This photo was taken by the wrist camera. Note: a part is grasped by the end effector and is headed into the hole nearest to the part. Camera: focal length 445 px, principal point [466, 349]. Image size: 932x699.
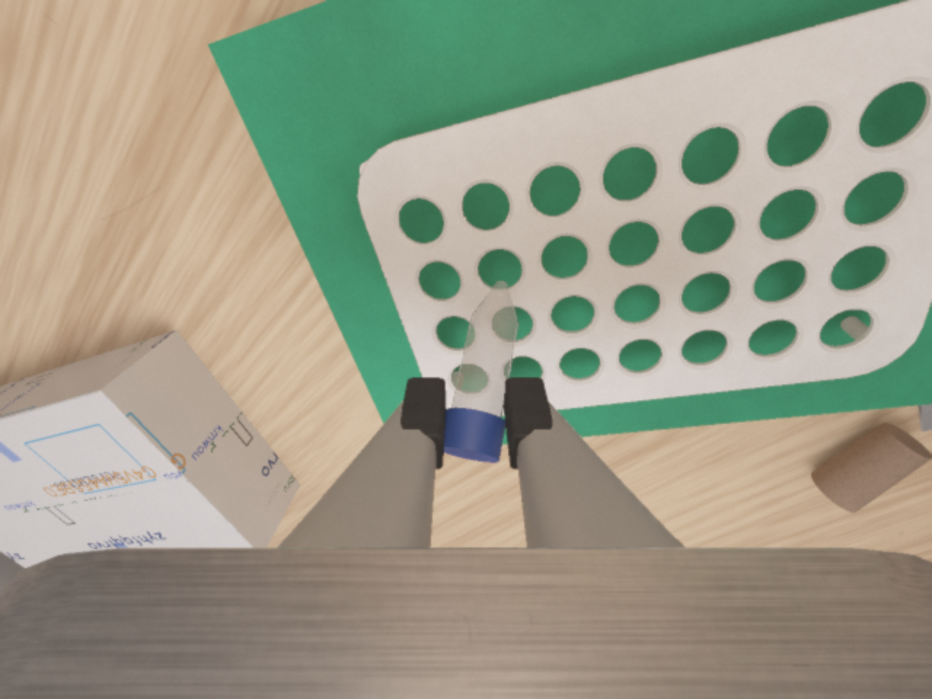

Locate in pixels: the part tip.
[501, 284]

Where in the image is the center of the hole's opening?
[499, 271]

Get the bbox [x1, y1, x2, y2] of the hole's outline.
[477, 250, 522, 292]

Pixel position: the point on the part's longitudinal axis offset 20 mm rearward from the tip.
[488, 350]

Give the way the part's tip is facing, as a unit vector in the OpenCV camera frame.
[0.20, -0.91, 0.36]

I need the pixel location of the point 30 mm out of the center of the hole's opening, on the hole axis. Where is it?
[492, 323]

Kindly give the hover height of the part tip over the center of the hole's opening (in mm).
8.2

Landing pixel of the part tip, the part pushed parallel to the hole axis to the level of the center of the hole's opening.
[503, 272]

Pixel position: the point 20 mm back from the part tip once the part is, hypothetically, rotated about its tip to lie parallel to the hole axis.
[497, 320]

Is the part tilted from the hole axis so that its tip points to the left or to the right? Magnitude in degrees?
3° right

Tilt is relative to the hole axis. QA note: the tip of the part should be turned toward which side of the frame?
Left

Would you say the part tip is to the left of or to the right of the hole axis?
Right

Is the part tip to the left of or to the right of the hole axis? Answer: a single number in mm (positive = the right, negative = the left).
1.1

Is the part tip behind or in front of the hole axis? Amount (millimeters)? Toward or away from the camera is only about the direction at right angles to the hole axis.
0.1 mm in front

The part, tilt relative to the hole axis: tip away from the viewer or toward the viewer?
Toward

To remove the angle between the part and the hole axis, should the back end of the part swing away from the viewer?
No
